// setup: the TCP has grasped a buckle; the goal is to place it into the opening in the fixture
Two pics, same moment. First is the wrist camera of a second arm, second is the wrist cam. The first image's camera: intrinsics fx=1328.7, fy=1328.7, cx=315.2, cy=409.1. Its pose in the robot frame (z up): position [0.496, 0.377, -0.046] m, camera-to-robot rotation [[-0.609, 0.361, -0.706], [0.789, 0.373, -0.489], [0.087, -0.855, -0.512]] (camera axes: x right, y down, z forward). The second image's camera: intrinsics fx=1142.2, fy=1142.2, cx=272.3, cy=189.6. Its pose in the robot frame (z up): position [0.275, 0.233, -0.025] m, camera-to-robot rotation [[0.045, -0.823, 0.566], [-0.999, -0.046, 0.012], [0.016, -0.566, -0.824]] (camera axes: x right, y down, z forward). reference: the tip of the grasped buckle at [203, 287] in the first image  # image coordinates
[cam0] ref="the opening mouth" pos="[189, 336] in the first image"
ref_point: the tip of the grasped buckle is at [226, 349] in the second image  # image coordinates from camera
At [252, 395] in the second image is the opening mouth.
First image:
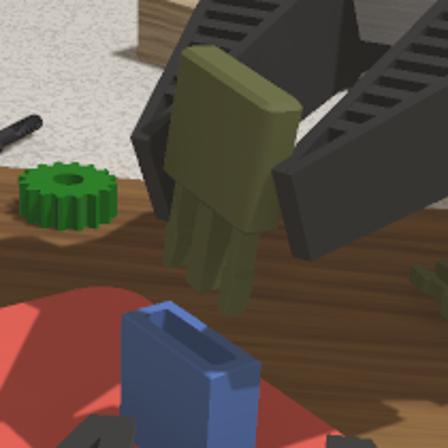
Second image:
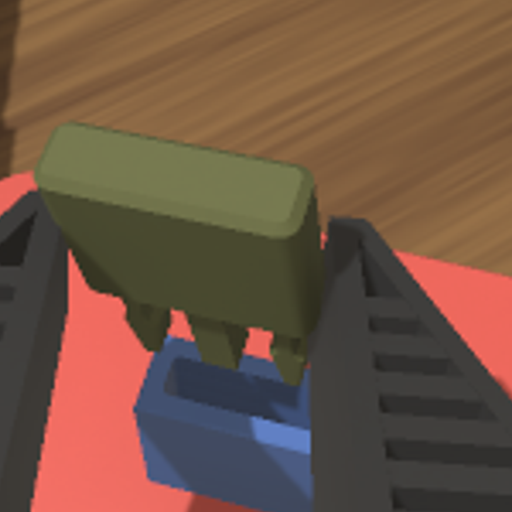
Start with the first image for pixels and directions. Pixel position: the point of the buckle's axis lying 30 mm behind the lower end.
[231, 127]

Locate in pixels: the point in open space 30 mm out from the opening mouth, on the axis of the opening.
[196, 180]

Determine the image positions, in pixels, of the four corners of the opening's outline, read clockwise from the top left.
[142, 315], [166, 308], [239, 358], [214, 366]

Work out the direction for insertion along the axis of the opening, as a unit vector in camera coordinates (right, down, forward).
[-0.09, 0.85, 0.51]

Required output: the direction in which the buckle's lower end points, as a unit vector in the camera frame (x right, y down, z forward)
[-0.20, 0.82, 0.53]

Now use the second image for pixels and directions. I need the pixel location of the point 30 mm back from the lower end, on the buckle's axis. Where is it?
[185, 222]

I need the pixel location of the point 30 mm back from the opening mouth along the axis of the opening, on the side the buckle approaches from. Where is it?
[252, 276]

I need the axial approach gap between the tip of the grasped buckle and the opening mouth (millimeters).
11.2 mm

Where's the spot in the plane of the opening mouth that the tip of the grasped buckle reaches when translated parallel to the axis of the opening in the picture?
[228, 389]

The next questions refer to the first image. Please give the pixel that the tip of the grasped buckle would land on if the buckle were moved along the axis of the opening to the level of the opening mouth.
[200, 343]

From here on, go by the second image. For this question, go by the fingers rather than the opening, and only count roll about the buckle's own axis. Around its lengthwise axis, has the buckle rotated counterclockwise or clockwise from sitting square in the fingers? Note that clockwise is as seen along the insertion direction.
clockwise

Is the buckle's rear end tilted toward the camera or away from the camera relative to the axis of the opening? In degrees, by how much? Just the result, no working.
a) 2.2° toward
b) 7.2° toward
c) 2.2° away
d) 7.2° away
a
